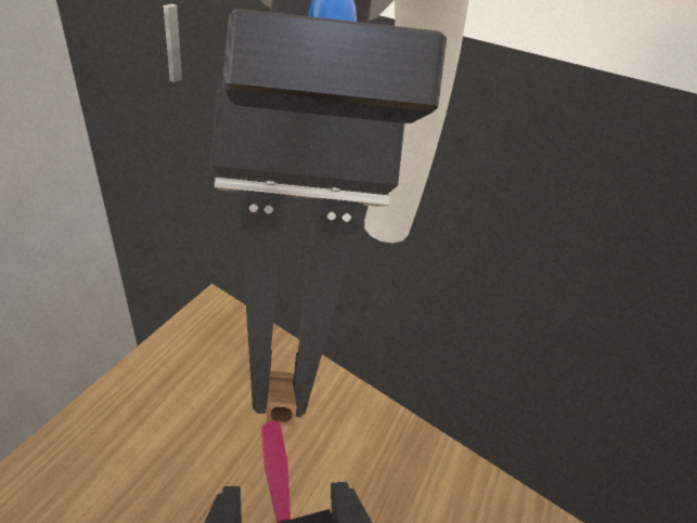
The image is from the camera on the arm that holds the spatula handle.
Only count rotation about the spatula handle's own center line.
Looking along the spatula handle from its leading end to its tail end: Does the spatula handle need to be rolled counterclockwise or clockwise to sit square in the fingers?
Counterclockwise
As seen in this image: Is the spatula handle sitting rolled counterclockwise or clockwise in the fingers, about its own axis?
Counterclockwise
